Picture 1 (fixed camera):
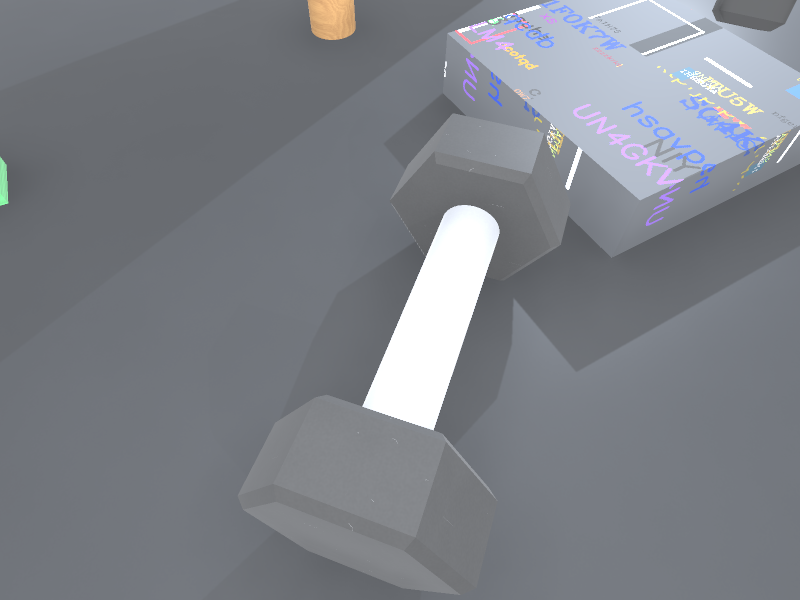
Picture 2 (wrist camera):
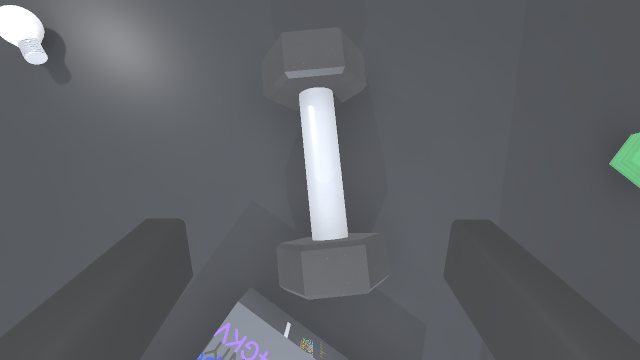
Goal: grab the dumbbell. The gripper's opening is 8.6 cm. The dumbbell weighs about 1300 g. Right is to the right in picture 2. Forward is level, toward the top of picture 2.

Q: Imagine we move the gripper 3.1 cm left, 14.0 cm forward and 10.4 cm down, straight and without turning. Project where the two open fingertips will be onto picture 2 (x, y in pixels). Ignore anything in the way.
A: (218, 37) and (335, 38)

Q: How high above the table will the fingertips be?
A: 2.7 cm

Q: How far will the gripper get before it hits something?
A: About 13.1 cm

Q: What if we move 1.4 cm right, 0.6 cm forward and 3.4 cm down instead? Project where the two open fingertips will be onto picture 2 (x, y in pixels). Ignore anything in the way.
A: (253, 224) and (442, 225)

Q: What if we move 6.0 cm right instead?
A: (368, 247) and (620, 247)
